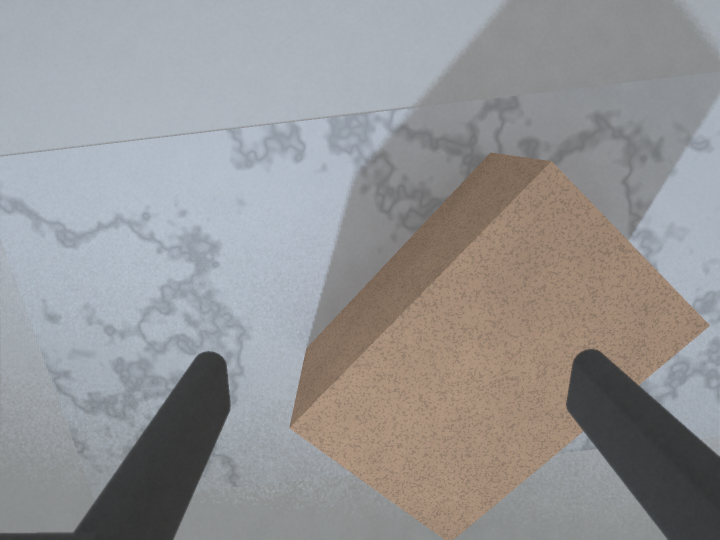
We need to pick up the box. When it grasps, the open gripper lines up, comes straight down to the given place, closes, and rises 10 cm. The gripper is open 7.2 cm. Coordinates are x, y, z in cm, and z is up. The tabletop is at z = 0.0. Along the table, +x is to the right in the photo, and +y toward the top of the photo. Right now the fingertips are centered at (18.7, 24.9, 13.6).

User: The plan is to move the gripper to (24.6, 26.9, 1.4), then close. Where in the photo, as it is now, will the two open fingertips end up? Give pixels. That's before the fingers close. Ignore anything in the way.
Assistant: (422, 202) and (576, 202)

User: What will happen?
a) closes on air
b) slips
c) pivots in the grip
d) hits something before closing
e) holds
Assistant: b
